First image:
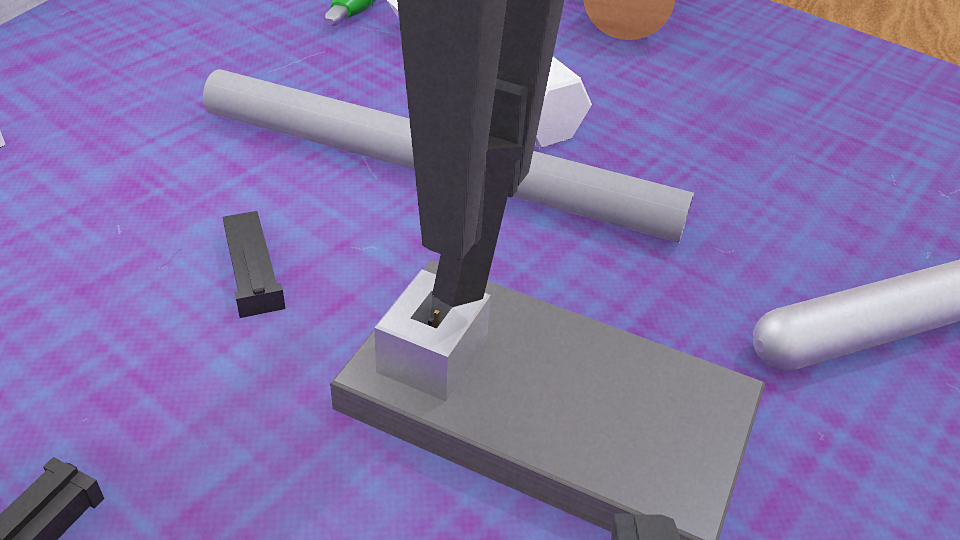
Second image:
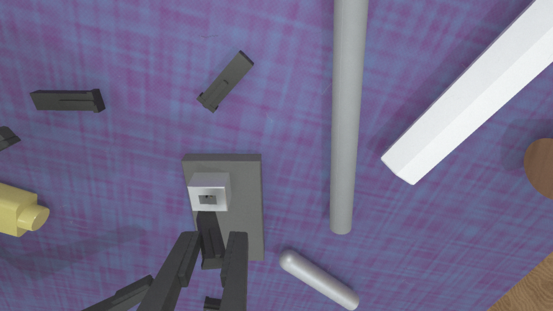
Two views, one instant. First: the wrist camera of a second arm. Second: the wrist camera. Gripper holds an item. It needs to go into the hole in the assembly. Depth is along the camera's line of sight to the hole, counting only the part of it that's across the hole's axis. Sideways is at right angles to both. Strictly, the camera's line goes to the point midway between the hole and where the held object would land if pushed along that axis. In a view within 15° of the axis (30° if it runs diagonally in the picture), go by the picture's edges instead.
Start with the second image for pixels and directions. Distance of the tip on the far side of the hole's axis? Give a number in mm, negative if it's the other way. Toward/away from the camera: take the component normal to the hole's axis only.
+4.0
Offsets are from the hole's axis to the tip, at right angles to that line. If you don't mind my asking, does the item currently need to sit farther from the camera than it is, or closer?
closer
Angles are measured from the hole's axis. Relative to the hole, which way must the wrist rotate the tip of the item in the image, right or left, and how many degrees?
Right, 20 degrees
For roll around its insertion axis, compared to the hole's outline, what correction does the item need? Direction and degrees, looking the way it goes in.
Counterclockwise 19°
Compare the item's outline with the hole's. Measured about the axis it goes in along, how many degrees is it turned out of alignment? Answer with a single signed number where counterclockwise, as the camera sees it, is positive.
-19 degrees
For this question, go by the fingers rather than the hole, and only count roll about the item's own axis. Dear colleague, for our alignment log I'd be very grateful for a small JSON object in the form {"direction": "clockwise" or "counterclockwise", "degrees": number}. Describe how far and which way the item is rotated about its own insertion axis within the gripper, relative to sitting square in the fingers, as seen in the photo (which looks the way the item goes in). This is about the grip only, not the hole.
{"direction": "clockwise", "degrees": 19}
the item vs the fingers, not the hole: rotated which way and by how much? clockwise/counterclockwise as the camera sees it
clockwise, 19°
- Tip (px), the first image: [457, 298]
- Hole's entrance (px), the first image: [434, 309]
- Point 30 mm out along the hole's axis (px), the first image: [438, 153]
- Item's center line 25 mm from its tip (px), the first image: [492, 143]
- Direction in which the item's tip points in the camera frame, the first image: [-0.21, 0.90, 0.38]
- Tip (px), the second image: [205, 214]
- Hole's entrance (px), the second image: [207, 199]
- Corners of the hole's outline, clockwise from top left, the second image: [198, 195], [215, 195], [217, 204], [199, 204]
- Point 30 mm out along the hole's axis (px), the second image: [185, 259]
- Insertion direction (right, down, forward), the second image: [0.01, -0.50, 0.87]
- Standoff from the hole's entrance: 4.6 mm
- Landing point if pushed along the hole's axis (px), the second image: [208, 207]
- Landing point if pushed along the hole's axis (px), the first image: [456, 319]
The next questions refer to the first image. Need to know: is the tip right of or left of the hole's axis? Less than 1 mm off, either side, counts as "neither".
Right
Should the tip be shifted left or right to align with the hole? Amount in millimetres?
Left, 3.6 mm
